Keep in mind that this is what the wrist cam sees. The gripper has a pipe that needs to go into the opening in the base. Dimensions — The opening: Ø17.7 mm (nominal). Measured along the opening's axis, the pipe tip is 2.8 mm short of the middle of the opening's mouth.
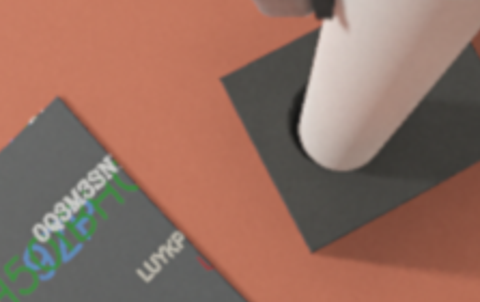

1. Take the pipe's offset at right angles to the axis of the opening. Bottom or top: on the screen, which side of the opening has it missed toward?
bottom
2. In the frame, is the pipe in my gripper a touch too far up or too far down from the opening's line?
down
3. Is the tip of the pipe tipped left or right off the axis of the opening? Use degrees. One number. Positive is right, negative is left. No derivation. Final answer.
-3
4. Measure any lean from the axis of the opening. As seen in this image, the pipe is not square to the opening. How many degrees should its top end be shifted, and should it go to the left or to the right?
3 degrees, to the left
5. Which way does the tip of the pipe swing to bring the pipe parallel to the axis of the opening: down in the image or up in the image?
Up
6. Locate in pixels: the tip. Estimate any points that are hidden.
(341, 129)
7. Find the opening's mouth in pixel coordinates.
(335, 120)
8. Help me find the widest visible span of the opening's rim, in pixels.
90
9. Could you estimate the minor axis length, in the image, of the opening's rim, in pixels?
88
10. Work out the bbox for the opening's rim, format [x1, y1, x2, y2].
[290, 76, 379, 165]
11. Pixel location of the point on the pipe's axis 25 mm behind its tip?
(355, 101)
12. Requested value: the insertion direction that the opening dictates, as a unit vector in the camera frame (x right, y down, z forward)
[-0.05, 0.24, 0.97]
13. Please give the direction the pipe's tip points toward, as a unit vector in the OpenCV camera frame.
[-0.11, 0.27, 0.96]
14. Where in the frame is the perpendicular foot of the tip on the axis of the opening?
(335, 118)
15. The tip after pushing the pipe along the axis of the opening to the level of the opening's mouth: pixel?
(341, 131)
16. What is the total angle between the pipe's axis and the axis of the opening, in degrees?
4
